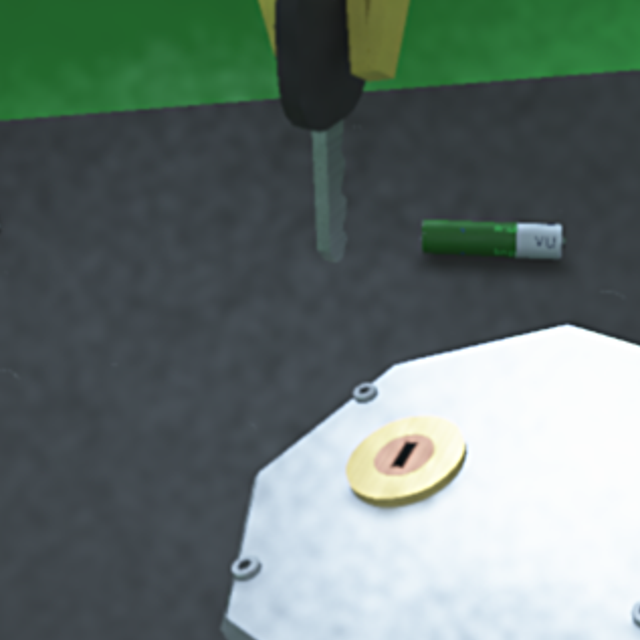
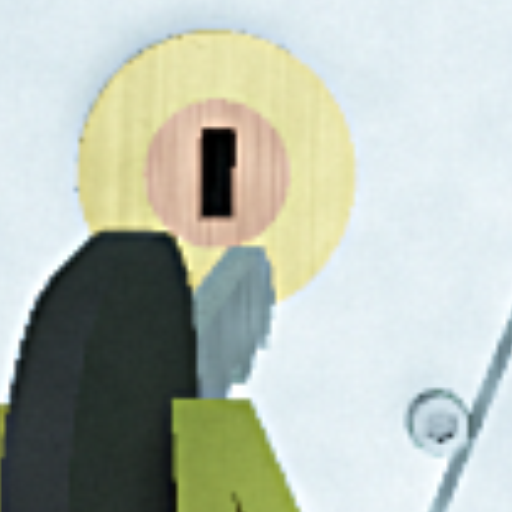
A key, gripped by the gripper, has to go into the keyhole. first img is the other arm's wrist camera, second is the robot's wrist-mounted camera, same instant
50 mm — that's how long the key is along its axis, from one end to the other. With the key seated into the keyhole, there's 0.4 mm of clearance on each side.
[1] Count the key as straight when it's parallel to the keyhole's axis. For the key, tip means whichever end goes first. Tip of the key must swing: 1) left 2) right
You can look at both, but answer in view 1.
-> 2
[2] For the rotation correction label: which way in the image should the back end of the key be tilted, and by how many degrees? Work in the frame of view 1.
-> Left, 19°
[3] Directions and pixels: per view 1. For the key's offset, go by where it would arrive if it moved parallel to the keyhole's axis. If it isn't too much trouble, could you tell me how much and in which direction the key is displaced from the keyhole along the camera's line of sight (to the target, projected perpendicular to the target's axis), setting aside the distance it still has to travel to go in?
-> 2.2 mm away from the camera
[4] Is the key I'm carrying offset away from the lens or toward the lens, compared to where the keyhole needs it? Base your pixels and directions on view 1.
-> It's offset away from the lens.
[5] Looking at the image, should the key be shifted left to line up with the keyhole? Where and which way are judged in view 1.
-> Yes
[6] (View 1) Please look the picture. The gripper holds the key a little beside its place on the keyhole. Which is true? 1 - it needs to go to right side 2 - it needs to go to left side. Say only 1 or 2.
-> 2
